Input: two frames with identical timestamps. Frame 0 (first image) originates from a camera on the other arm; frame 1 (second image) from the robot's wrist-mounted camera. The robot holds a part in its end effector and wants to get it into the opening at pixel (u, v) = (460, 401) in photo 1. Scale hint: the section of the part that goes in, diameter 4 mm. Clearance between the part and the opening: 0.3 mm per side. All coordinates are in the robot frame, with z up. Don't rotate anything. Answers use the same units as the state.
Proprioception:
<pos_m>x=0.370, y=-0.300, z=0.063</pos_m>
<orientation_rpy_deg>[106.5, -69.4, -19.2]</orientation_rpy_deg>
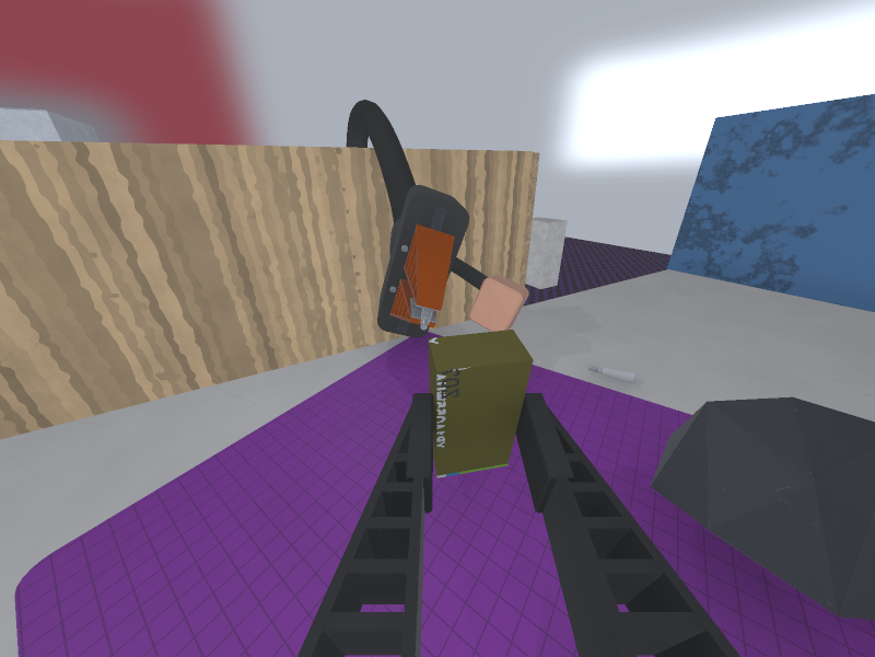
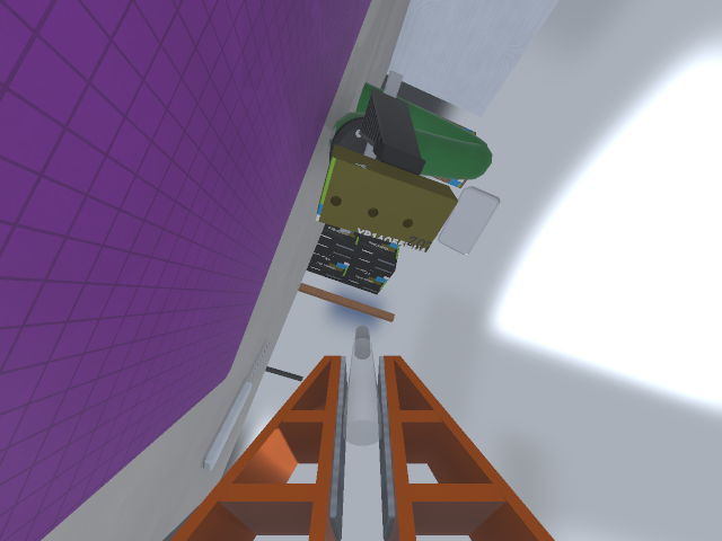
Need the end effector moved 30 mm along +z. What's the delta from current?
x=0.000, y=0.000, z=0.030
